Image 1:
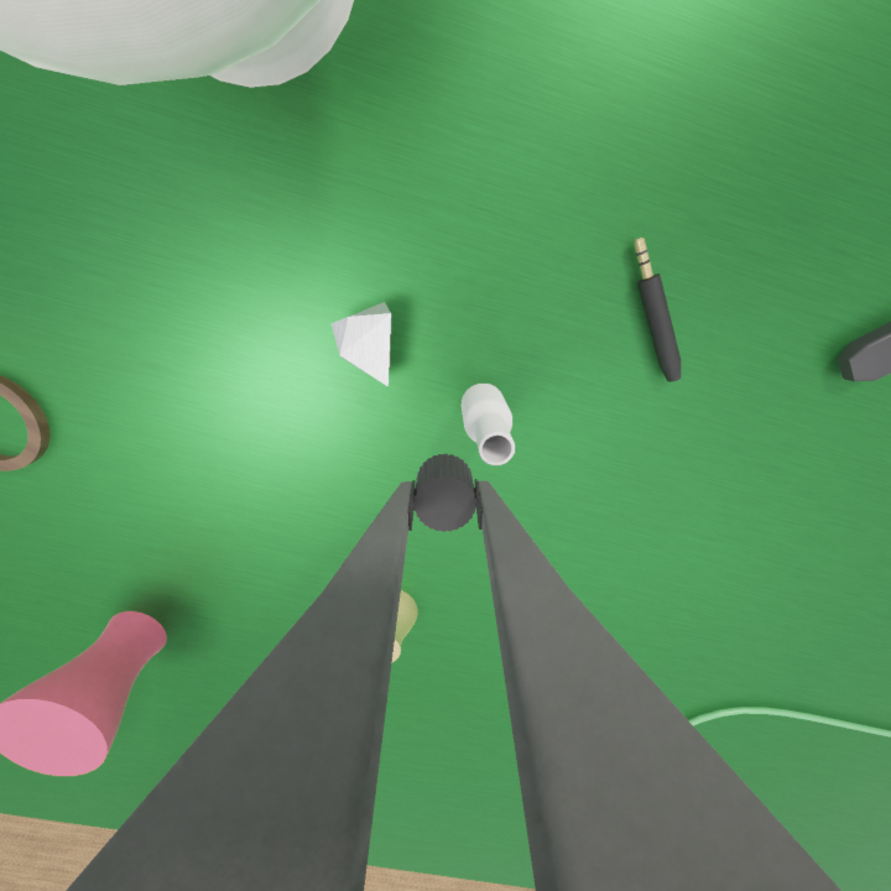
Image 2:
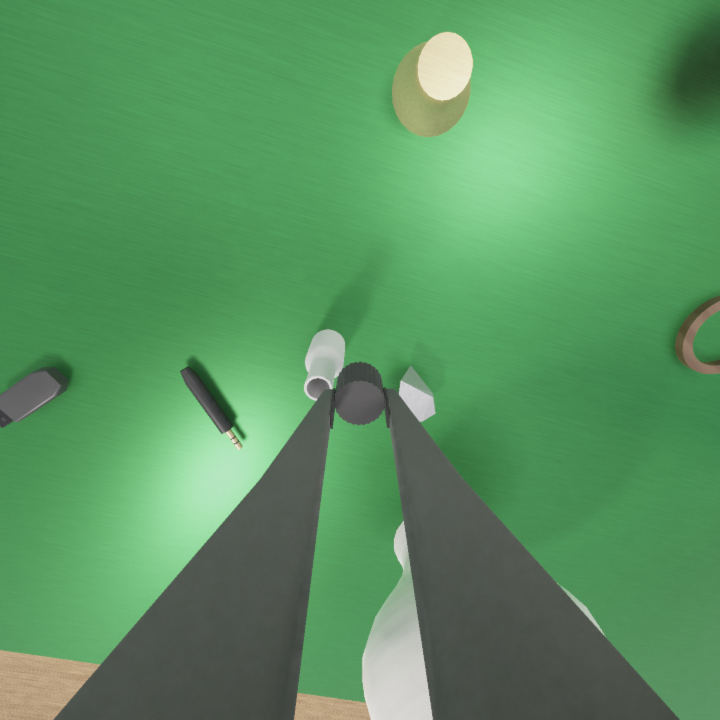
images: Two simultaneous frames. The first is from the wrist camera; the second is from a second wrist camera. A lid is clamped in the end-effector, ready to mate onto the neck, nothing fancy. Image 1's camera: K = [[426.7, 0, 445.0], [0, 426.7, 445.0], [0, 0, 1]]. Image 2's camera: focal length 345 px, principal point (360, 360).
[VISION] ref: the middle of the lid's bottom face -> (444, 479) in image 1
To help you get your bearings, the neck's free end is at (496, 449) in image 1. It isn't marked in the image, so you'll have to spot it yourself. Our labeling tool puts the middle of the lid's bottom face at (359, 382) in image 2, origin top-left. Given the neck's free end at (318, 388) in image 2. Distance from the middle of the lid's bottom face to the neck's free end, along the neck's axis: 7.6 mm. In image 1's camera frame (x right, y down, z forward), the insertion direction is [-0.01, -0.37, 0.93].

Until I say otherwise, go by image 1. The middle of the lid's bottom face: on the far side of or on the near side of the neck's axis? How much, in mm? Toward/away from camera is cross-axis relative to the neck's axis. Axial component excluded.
3.7 mm to the far side

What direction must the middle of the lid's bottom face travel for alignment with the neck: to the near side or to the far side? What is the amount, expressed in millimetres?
3.7 mm to the near side

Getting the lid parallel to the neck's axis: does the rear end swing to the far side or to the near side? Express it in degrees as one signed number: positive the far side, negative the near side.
0.3

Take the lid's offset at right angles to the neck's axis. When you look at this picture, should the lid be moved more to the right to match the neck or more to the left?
right

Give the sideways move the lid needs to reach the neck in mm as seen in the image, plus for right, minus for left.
+16.6 mm
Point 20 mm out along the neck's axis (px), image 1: (506, 478)
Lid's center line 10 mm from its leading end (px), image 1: (444, 495)
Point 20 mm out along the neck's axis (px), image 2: (311, 416)
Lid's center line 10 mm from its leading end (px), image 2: (359, 395)
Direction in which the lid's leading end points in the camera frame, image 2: [0.00, -0.39, 0.92]
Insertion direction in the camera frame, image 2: [-0.01, -0.38, 0.93]
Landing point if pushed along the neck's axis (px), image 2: (359, 373)
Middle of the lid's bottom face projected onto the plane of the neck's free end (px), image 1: (444, 468)
